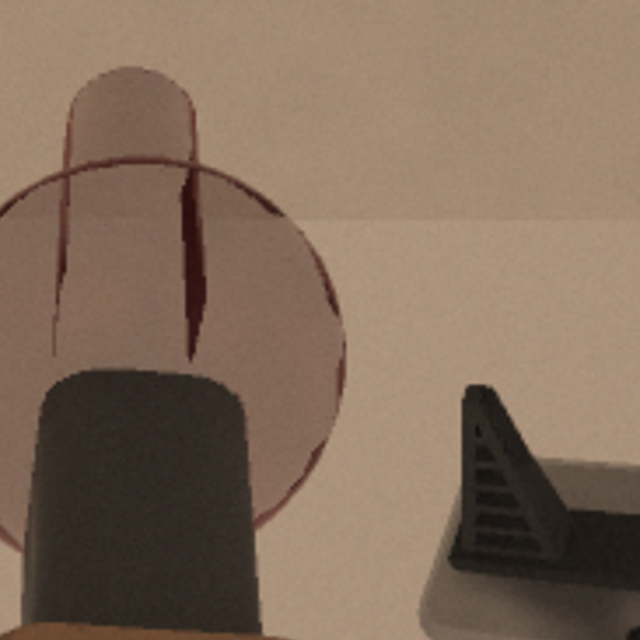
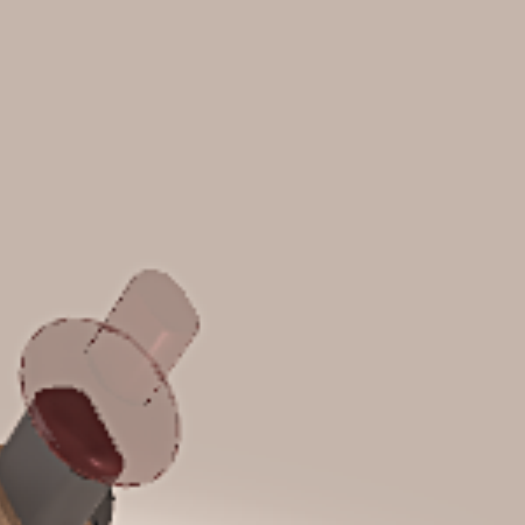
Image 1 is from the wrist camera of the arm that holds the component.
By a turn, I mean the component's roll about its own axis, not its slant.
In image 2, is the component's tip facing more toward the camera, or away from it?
Toward

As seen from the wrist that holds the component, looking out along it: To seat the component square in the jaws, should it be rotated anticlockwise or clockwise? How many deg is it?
Anticlockwise, 8°
